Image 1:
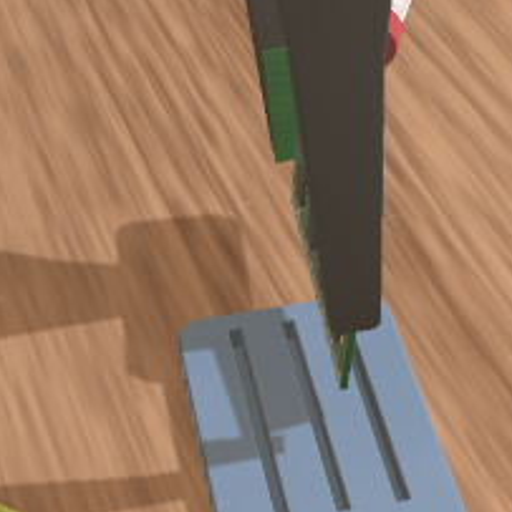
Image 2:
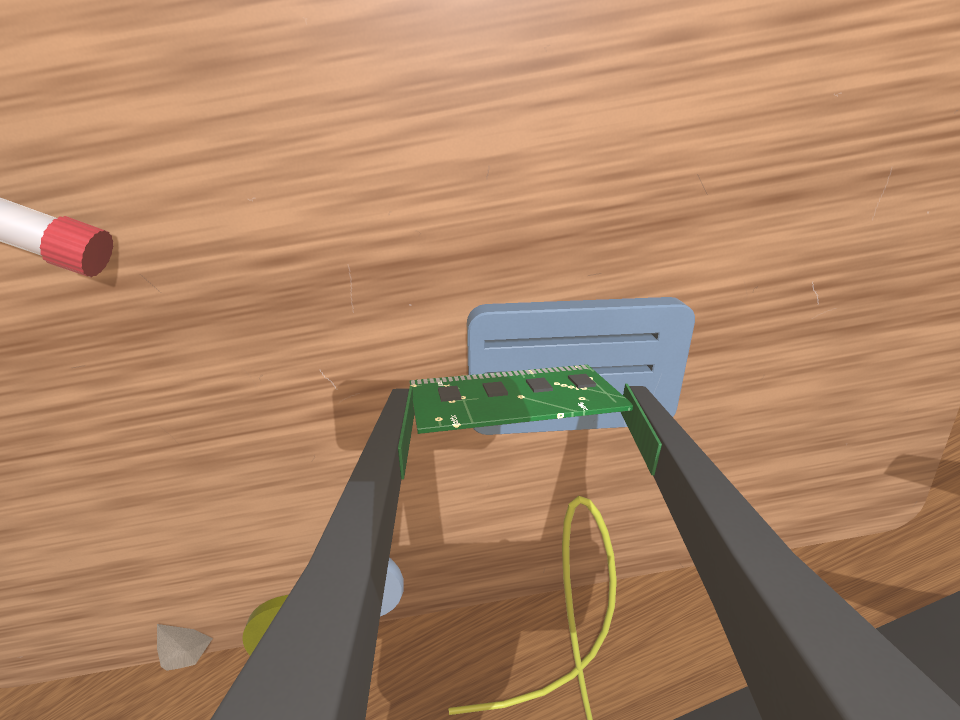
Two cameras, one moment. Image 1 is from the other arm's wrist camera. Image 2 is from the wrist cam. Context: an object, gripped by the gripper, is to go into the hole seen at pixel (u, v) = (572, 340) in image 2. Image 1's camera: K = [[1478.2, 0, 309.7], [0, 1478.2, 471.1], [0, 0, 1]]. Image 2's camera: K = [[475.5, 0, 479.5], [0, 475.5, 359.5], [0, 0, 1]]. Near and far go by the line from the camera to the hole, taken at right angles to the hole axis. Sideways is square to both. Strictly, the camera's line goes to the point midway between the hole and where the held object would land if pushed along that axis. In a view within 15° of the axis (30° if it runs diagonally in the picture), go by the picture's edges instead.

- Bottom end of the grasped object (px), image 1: [317, 290]
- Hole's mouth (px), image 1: [368, 399]
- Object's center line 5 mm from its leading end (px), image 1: [319, 274]
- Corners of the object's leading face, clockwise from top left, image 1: [291, 203], [297, 202], [346, 386], [338, 387]
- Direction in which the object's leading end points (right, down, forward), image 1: [-0.09, 0.61, 0.78]
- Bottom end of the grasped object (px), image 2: [501, 374]
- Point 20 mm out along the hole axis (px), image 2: [588, 366]
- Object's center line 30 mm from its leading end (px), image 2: [527, 414]
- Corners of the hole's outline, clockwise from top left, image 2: [485, 341], [658, 333], [657, 340], [485, 348]
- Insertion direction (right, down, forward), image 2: [-0.08, -0.45, 0.89]
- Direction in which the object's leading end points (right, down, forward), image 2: [-0.20, -0.35, 0.92]
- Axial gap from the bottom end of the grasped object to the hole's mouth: 11.2 mm
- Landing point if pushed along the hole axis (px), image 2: [497, 359]
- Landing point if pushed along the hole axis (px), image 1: [318, 327]
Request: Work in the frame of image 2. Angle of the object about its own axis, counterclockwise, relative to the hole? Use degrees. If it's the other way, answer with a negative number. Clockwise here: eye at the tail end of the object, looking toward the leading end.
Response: -1
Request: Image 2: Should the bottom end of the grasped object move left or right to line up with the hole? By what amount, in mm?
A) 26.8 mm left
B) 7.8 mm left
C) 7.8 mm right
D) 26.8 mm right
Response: D
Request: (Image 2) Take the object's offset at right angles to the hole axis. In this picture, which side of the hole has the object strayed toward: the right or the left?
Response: It has strayed toward the left.
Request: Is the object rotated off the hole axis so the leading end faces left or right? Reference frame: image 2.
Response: Left
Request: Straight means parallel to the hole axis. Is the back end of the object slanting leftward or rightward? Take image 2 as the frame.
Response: It slants rightward.
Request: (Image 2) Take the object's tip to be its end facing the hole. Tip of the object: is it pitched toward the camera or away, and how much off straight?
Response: Away, 2°
